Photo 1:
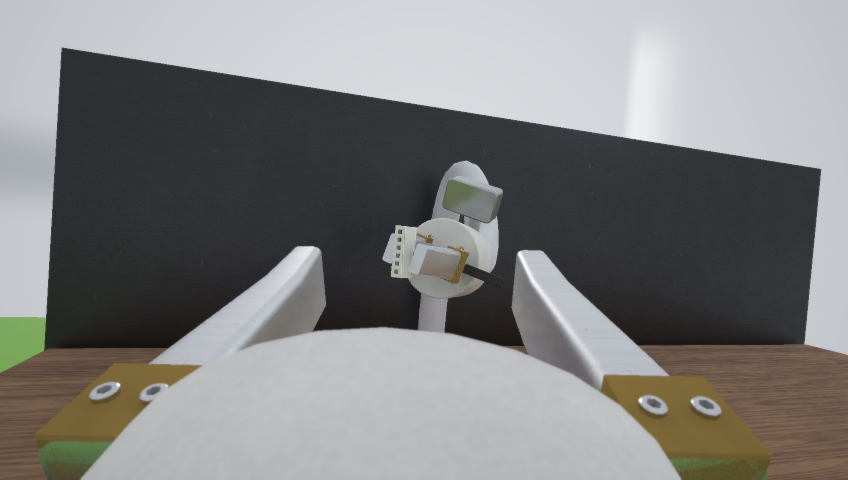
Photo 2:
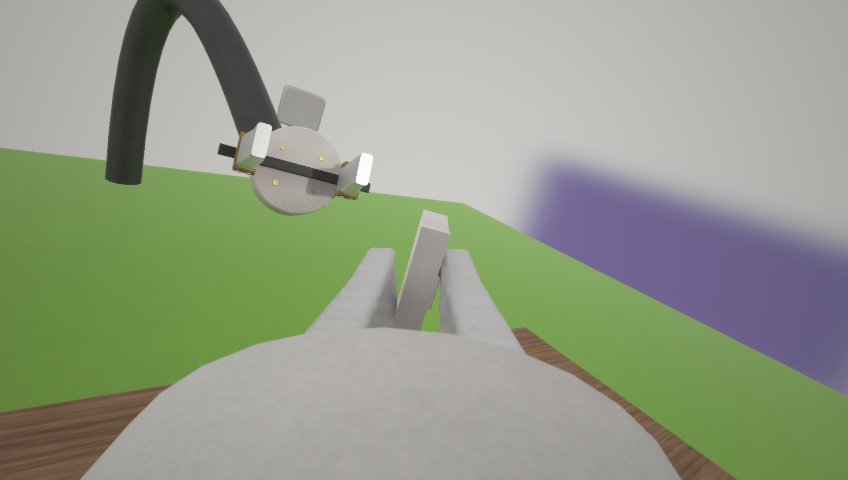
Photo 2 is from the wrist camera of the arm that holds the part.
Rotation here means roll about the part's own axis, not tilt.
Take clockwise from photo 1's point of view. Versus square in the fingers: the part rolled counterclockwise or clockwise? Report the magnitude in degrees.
Counterclockwise, 15 degrees
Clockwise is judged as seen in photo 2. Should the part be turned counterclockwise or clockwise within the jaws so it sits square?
Counterclockwise
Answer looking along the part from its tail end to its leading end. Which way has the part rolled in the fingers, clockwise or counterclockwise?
Clockwise
